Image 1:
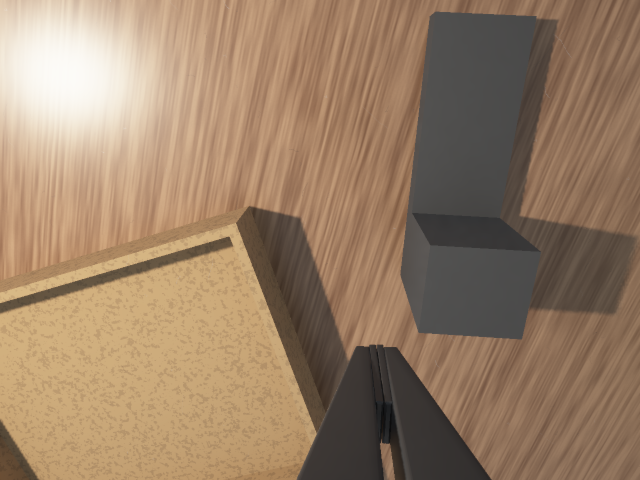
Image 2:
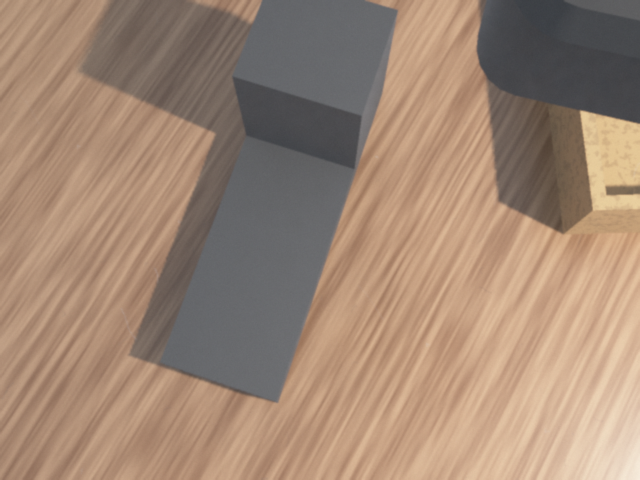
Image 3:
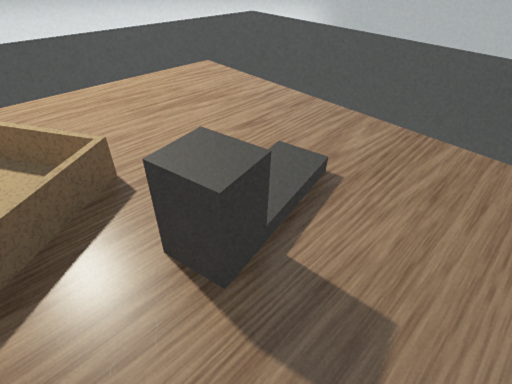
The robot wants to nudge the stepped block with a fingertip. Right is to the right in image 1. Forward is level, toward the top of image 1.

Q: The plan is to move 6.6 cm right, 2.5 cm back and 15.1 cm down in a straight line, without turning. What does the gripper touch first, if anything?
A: The stepped block
